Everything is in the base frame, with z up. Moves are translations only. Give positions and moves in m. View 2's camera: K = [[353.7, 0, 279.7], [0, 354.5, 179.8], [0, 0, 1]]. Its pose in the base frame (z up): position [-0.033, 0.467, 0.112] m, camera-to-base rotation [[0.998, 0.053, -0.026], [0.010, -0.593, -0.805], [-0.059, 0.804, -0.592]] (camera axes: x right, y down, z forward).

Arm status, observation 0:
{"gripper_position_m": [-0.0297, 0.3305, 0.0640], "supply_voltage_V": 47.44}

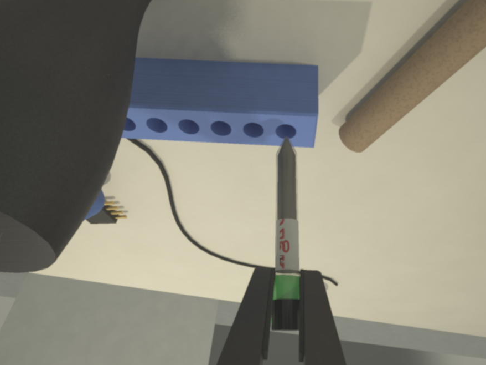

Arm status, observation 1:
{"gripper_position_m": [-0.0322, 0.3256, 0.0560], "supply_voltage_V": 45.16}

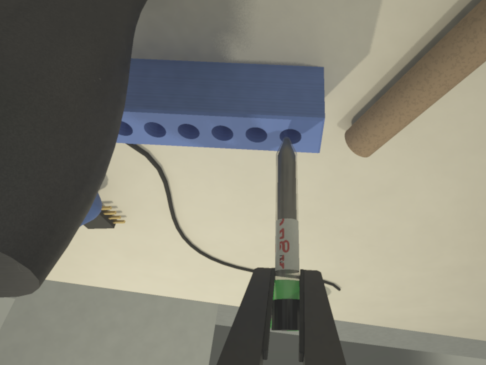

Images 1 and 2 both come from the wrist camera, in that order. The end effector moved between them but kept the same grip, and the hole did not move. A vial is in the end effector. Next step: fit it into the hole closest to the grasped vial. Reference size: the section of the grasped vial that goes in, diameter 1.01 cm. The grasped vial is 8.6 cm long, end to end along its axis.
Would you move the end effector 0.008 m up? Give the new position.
[-0.0322, 0.3256, 0.0640]
